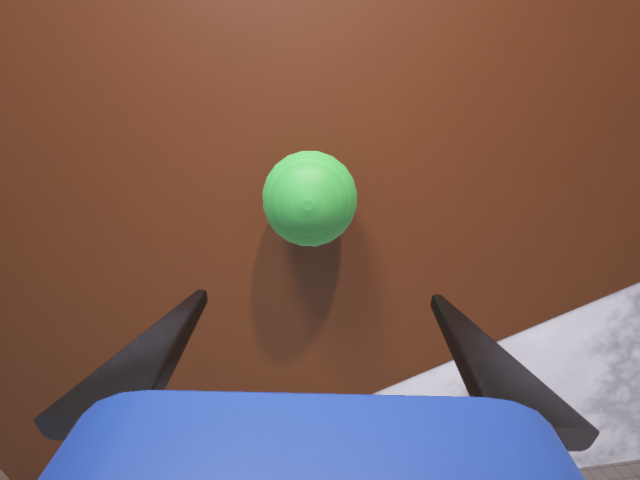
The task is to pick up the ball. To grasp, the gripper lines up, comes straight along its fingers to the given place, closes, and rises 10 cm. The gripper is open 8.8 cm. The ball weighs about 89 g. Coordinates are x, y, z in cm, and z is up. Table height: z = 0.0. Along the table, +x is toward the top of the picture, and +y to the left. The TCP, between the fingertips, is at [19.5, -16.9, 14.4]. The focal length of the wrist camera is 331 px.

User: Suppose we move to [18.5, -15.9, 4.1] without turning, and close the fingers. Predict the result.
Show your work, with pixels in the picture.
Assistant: Open fingertips: [243, 251] and [369, 254]
Their height above the table: 4.1 cm
Way in: clear.
Between the pads: nothing. They close 0.2 cm to the side of it.
Answer: The fingers miss it, and close on air.

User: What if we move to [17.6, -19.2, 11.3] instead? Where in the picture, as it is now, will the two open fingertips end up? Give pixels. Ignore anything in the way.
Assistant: [276, 308] and [454, 311]

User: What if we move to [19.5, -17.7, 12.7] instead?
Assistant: [237, 281] and [437, 285]

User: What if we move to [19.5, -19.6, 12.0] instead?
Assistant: [283, 275] and [474, 279]

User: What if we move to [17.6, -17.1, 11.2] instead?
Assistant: [236, 306] and [412, 309]

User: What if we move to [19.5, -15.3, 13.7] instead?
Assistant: [174, 289] and [387, 293]

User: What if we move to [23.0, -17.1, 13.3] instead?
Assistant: [214, 203] and [435, 208]

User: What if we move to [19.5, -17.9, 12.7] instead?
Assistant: [243, 281] and [443, 285]

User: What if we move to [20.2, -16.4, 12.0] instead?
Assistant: [212, 260] and [404, 264]
